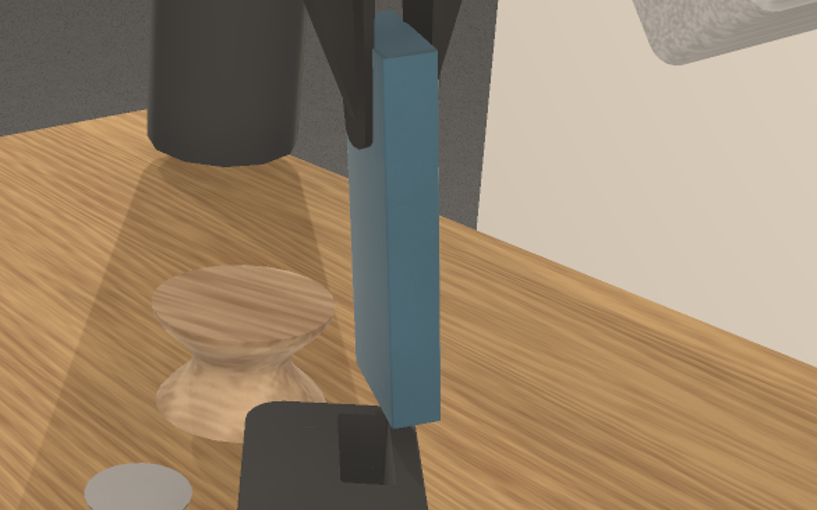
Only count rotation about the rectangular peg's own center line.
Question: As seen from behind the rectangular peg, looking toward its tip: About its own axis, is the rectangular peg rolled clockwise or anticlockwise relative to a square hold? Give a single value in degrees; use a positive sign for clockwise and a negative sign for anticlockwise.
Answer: 13

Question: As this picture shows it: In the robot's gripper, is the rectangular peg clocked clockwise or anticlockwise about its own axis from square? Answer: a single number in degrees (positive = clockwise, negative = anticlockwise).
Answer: 13

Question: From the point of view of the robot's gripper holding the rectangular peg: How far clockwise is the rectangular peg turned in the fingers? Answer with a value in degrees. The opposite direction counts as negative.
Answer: 13
